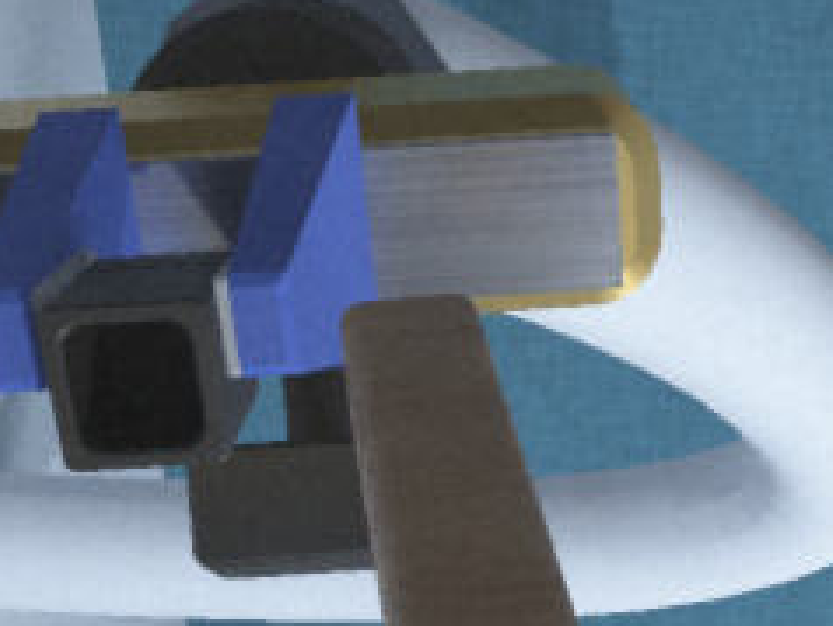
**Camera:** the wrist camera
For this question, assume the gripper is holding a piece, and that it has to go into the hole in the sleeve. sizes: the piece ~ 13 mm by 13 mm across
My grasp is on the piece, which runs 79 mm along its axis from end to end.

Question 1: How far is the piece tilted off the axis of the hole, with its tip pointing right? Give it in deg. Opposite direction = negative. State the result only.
-8
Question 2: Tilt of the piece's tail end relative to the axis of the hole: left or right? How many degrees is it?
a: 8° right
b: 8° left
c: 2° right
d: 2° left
a
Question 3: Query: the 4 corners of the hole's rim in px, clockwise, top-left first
(56, 327), (186, 319), (207, 445), (80, 454)
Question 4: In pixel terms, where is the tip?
(413, 363)
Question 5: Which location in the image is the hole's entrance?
(132, 387)
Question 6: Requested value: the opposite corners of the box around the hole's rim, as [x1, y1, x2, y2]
[56, 319, 207, 454]
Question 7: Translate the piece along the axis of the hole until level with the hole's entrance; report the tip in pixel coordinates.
(421, 323)
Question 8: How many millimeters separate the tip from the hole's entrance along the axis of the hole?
17.2 mm
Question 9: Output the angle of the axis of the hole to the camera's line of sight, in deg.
18°
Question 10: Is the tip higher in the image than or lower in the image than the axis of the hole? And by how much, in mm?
higher, 6.3 mm
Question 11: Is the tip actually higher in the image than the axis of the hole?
yes
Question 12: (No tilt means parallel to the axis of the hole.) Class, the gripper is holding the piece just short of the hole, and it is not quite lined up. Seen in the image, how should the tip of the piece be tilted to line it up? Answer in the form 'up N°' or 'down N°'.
down 11°
